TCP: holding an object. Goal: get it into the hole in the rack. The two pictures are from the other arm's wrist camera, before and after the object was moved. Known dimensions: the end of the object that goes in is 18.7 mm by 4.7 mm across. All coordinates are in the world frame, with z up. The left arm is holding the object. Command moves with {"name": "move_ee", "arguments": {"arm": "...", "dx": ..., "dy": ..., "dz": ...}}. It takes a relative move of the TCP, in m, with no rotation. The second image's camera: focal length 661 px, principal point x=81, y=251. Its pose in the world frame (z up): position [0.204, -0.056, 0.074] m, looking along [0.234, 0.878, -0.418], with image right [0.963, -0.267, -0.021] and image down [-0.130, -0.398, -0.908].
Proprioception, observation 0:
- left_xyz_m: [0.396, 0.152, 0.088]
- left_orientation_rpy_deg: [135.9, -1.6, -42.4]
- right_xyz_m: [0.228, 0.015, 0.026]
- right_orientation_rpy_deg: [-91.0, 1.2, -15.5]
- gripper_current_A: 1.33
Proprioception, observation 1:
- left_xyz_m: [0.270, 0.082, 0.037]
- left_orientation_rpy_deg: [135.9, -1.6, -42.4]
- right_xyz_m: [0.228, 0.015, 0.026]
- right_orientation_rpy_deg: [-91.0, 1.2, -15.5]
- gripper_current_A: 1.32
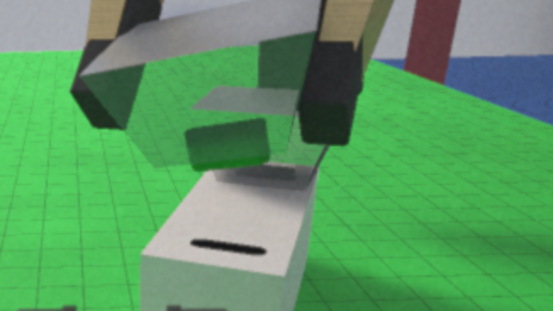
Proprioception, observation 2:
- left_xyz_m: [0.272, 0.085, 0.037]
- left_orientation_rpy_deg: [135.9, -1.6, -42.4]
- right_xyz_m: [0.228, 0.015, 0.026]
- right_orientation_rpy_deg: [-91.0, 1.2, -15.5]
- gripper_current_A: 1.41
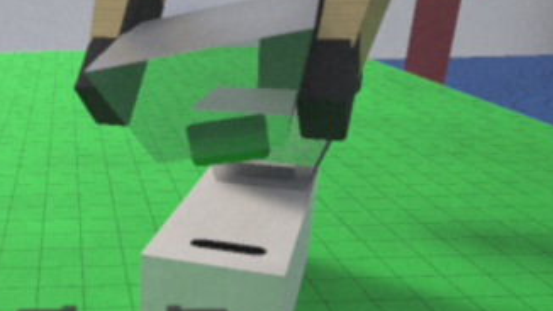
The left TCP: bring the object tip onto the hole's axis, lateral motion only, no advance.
{"name": "move_ee", "arguments": {"arm": "left", "dx": 0.003, "dy": 0.004, "dz": 0.000}}

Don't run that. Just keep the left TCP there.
{"name": "move_ee", "arguments": {"arm": "left", "dx": 0.000, "dy": 0.000, "dz": 0.000}}
